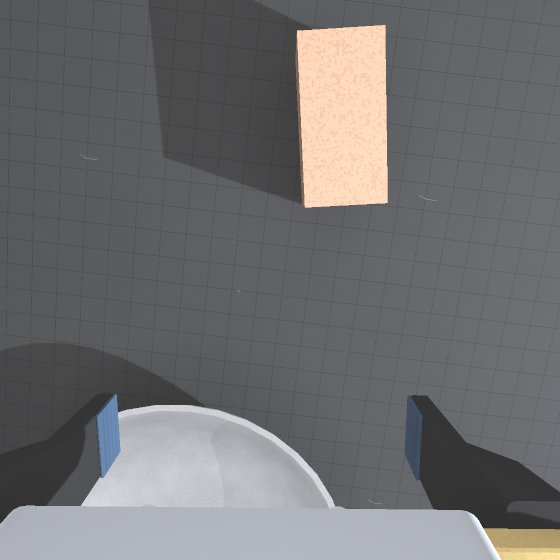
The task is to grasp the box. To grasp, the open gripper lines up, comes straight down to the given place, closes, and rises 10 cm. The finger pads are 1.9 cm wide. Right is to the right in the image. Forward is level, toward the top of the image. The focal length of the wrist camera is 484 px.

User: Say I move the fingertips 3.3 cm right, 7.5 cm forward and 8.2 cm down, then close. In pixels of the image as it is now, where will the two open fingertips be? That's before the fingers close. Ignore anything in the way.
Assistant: (244, 180) and (443, 179)

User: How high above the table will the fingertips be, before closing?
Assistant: 2.8 cm

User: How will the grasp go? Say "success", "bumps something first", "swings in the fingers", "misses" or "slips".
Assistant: success
